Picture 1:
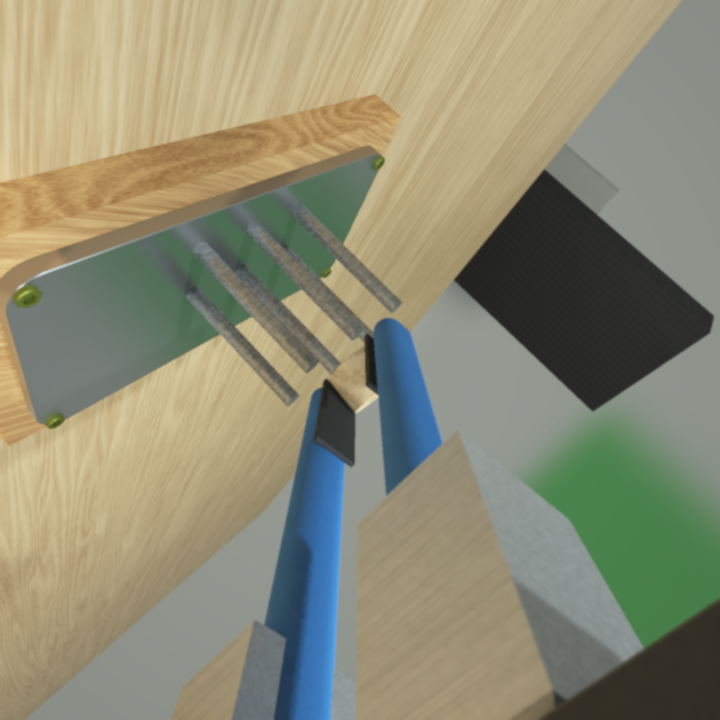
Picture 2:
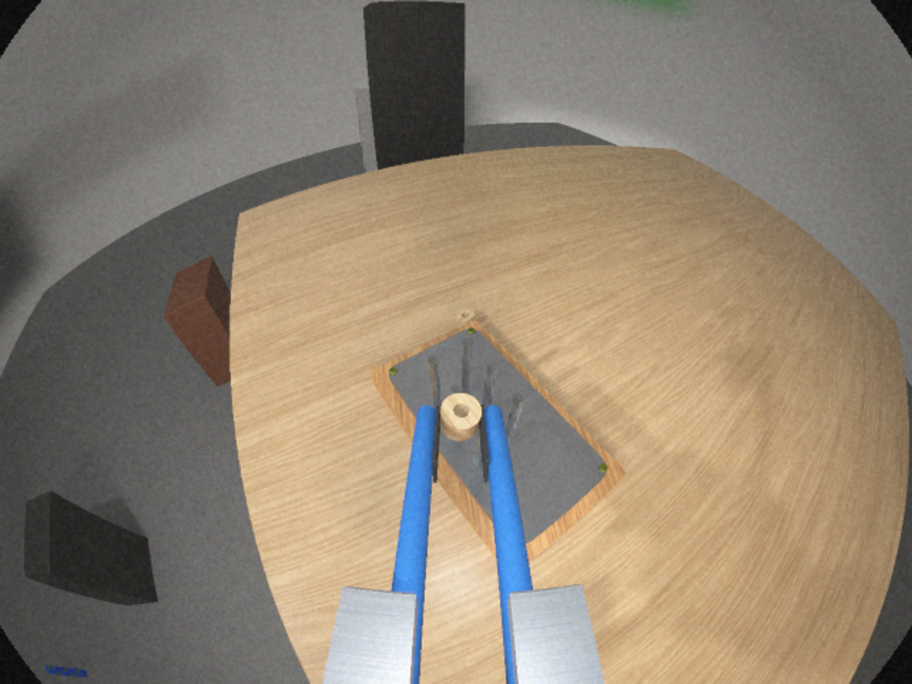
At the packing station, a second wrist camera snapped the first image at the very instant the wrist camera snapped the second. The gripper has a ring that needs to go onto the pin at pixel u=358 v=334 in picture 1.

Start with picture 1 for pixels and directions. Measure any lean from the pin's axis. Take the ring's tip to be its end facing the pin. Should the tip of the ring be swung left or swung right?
It should be swung left.
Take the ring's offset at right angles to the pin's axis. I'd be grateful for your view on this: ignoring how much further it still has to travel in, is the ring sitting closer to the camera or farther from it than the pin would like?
closer
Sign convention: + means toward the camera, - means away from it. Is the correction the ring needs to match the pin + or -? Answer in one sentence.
The correction is -.
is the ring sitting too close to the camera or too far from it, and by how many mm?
too close to the camera, 25 mm
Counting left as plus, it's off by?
8 mm
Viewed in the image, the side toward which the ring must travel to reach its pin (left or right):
Right
